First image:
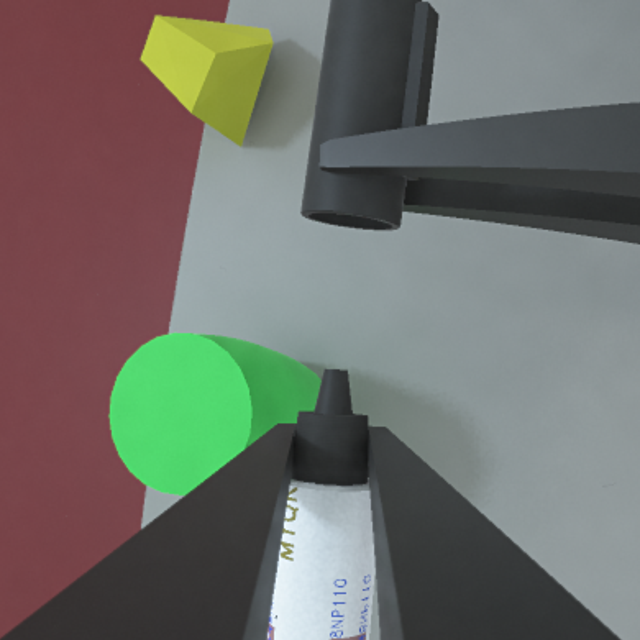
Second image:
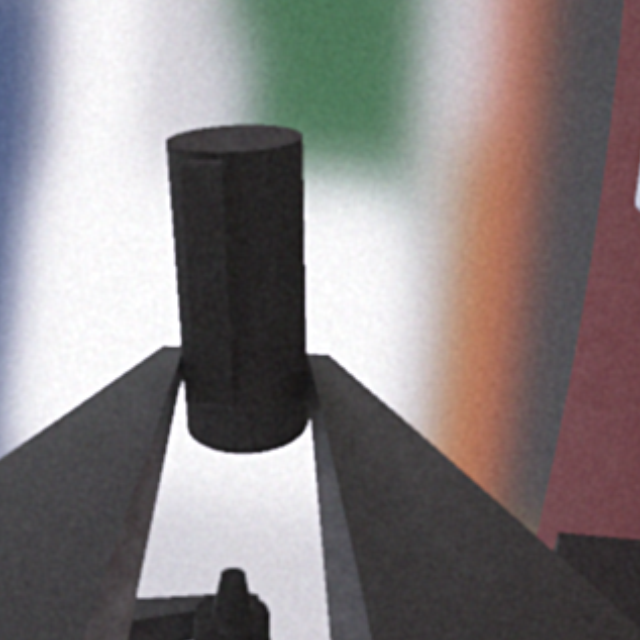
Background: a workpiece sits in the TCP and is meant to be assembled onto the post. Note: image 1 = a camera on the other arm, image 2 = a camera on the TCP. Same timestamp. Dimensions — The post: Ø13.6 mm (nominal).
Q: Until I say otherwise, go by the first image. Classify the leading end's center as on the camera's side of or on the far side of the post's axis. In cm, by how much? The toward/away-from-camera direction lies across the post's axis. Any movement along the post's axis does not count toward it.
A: far side, 0.16 cm
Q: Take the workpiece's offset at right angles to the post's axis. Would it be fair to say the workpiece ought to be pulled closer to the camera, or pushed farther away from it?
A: pulled
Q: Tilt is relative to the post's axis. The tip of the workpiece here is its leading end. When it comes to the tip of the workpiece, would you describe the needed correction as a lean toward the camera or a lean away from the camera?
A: Toward
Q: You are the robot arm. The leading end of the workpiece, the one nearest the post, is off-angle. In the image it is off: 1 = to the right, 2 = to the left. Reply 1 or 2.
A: 2
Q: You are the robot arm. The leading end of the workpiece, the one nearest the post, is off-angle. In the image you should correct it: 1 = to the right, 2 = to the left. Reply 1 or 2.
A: 1
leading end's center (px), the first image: x=350, y=221
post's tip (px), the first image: x=336, y=369
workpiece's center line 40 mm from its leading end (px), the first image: x=377, y=14
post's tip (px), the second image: x=233, y=573
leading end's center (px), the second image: x=247, y=425
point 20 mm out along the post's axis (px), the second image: x=235, y=461
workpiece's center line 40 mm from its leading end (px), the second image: x=234, y=153
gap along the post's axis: 2.63 cm
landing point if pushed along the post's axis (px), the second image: x=243, y=576
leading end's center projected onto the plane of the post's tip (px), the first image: x=341, y=369
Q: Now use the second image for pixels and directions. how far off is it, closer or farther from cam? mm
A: closer, 0.8 mm
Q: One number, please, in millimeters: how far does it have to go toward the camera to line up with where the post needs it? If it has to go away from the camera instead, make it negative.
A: -0.8 mm
